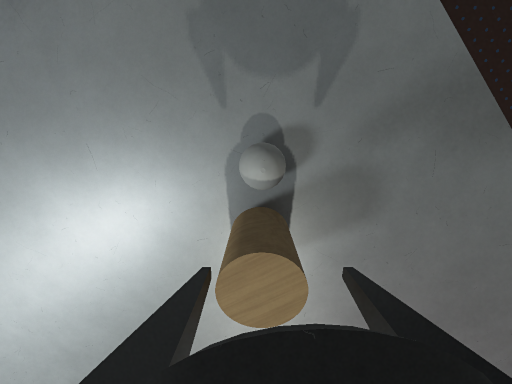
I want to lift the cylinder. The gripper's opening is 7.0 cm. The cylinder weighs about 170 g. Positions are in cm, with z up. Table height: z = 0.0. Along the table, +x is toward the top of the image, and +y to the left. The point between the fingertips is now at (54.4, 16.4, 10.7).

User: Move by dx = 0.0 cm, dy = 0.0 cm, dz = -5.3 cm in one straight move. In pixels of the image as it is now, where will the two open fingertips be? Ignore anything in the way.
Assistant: (226, 226) and (313, 225)

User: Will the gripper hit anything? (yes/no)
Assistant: no

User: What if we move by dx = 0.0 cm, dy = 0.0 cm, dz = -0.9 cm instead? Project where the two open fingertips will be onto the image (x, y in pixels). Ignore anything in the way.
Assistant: (214, 261) and (336, 261)

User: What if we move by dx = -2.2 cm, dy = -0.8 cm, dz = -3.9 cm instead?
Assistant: (235, 260) and (327, 260)

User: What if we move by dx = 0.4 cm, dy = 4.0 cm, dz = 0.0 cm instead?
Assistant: (136, 265) and (267, 265)

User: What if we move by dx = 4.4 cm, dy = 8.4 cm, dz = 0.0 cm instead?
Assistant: (26, 192) and (174, 191)
